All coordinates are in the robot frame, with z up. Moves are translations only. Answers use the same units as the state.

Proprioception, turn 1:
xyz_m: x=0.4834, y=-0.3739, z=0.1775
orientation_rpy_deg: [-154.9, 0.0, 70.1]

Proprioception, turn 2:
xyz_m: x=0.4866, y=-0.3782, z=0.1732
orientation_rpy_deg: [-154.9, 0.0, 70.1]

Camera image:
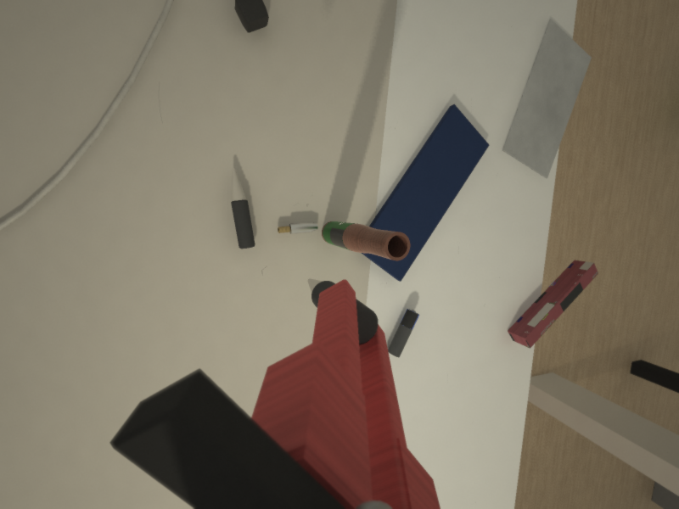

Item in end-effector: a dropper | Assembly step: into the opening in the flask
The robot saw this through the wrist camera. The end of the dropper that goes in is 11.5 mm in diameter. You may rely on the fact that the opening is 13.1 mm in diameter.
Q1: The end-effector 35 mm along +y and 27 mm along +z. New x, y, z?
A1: x=0.4866, y=-0.3432, z=0.2002

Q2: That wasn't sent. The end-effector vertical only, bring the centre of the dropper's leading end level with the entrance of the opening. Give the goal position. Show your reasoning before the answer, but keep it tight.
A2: Now at x=0.4866, y=-0.3782, z=0.1732
Move by x=0.0000, y=0.0000, z=-0.0002
x: 0.4866 + 0.0000 = 0.4866
y: -0.3782 + 0.0000 = -0.3782
z: 0.1732 - 0.0002 = 0.1730
Answer: x=0.4866, y=-0.3782, z=0.1730

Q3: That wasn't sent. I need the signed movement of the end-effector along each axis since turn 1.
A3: x=0.0032, y=-0.0043, z=-0.0043
